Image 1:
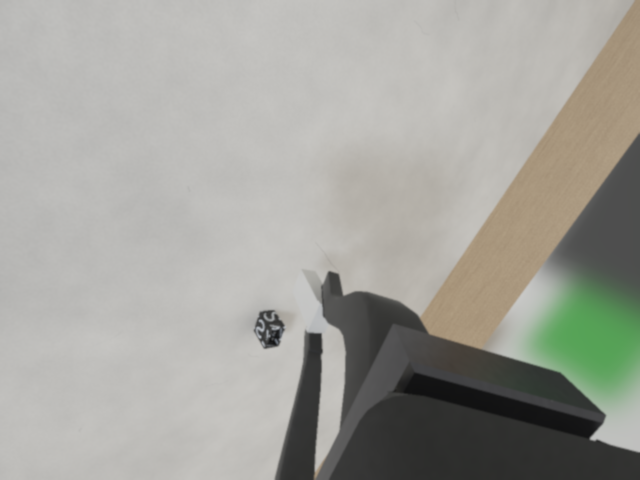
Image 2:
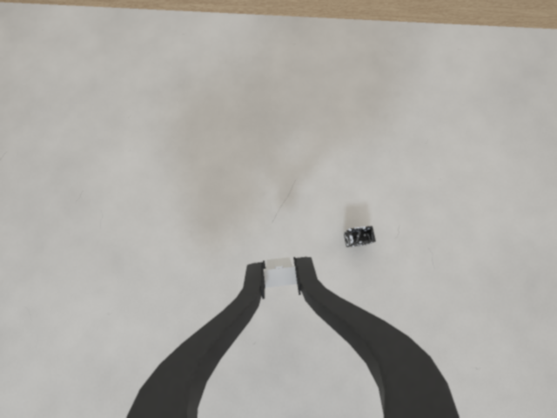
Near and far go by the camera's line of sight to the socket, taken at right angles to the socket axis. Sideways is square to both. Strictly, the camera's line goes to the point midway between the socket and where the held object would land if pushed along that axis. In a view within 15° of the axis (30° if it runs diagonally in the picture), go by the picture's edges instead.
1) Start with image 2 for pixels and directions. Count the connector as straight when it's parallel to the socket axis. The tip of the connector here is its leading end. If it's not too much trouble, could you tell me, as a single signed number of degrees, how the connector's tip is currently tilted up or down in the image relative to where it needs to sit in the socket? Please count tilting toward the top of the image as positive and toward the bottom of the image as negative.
+13°
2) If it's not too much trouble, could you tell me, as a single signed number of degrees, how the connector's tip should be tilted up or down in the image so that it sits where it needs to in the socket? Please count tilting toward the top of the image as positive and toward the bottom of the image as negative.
-13°
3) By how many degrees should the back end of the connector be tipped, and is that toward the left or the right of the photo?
4°, toward the left.
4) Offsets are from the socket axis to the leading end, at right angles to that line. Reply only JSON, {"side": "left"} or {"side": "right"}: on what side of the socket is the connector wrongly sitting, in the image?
{"side": "left"}
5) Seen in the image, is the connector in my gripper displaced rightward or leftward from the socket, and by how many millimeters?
Leftward, 48.5 mm
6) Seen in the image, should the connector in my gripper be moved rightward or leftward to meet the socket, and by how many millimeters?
Rightward, 48.5 mm
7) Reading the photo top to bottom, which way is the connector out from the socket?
Toward the bottom
